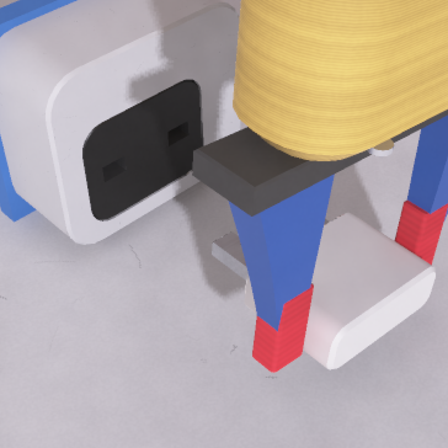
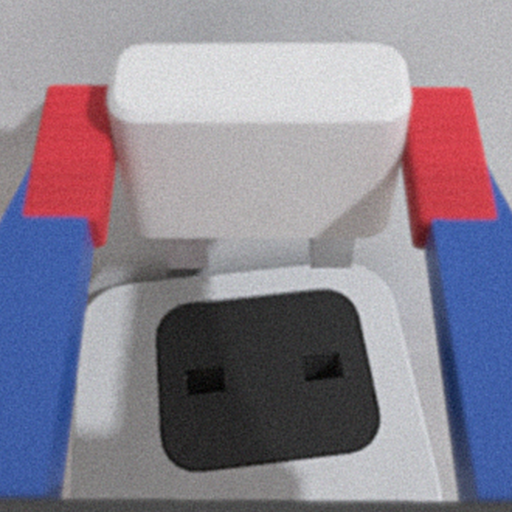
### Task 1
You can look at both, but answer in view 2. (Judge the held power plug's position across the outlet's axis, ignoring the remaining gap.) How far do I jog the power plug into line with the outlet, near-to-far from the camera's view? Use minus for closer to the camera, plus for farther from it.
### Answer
-0.9 mm

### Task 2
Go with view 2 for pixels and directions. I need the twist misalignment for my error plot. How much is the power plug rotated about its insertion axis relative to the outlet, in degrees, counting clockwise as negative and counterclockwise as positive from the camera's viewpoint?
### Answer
-7°

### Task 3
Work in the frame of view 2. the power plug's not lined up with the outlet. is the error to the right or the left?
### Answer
to the left
